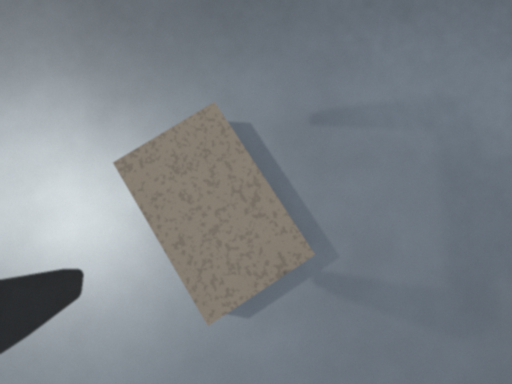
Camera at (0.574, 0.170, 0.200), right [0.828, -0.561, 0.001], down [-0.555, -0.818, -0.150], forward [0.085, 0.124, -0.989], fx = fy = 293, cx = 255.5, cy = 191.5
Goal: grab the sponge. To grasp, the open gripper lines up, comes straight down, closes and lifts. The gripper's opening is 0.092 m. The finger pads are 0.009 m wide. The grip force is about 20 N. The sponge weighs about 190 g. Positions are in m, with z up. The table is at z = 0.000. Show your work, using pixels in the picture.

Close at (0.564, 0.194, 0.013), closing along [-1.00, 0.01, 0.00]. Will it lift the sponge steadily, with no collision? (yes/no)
Open fingertips: (159, 254) and (281, 175)
Their height above the table: 0.013 m
Way in: clear.
The fingers overlap it by 0.017 m from their tips.
Width at the pads: 0.070 m
Once gripped, the pads press on it head-on.
Weight: about 190 g
Center of mass: (215, 209), 0.005 m horizontally from the middle of where it's gripped
The pads can hold that.
Answer: yes
